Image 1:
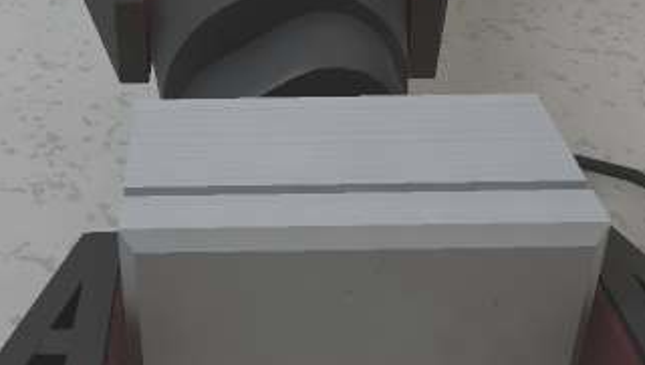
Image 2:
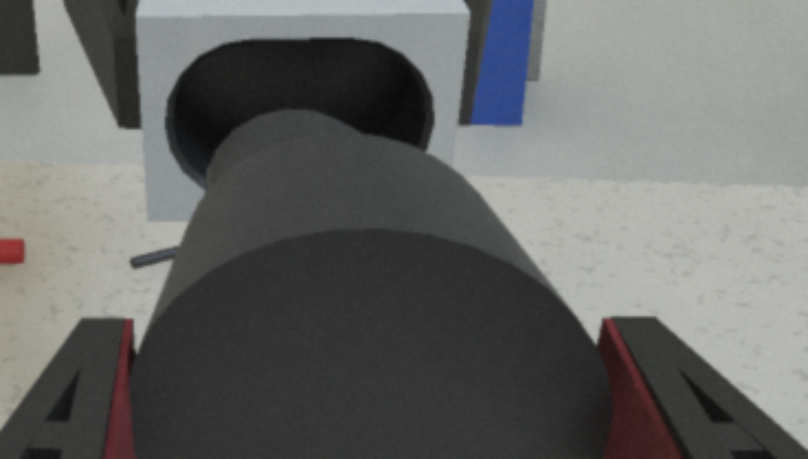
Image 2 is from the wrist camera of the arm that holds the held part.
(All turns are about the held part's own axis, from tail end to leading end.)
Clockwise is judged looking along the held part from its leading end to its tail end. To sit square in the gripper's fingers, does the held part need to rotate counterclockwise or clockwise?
Clockwise
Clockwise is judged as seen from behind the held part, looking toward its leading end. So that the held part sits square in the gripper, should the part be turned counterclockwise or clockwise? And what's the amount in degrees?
31° counterclockwise
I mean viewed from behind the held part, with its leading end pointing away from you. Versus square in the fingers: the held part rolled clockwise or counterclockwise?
Clockwise
